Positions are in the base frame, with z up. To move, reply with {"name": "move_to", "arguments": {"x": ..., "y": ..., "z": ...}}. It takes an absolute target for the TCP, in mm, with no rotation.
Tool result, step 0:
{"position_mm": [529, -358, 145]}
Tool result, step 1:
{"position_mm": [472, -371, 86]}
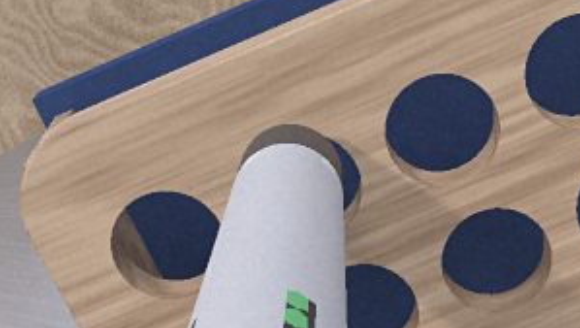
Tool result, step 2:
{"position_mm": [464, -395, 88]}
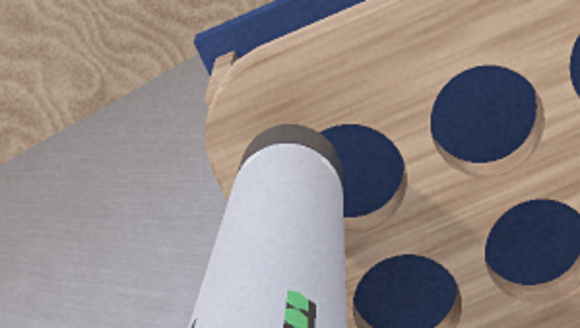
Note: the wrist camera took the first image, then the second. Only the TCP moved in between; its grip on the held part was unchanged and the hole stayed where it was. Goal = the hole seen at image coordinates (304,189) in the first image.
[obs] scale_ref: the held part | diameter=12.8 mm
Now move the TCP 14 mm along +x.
{"name": "move_to", "arguments": {"x": 478, "y": -395, "z": 88}}
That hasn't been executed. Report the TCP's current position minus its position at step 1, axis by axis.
[-8, -24, 2]
